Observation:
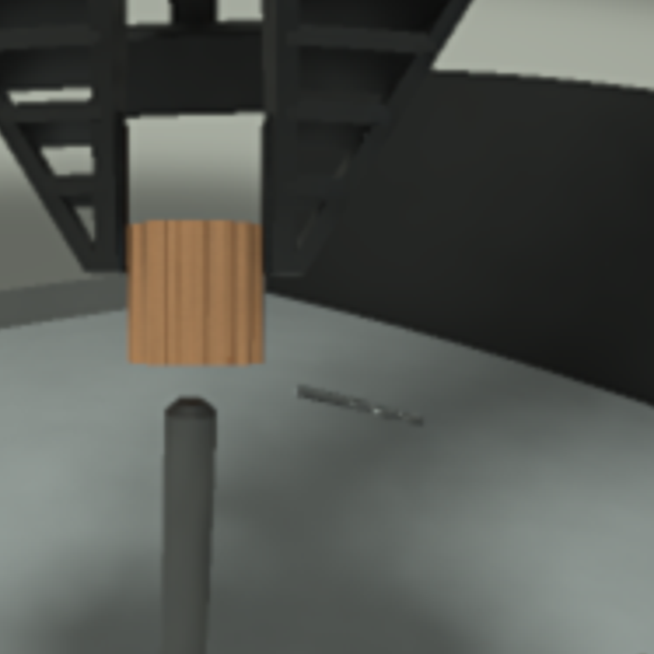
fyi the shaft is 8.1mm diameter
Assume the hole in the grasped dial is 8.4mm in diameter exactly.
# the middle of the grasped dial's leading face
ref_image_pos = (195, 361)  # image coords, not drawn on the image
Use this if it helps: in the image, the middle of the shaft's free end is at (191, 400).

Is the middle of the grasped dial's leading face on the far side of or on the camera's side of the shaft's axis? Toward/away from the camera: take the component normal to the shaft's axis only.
far side
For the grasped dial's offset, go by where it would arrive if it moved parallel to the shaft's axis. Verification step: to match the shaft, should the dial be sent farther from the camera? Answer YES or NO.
NO
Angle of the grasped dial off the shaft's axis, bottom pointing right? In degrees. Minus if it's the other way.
1
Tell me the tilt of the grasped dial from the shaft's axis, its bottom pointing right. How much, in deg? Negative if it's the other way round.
1
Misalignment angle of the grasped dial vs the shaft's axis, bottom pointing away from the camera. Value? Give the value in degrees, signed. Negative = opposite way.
-11
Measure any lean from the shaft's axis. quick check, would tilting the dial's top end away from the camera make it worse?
yes
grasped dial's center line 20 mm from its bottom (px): (195, 231)
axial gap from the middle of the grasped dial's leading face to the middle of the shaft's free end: 5.3 mm
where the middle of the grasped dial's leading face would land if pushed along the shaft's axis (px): (194, 394)
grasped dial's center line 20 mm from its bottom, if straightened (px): (198, 232)
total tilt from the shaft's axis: 12°
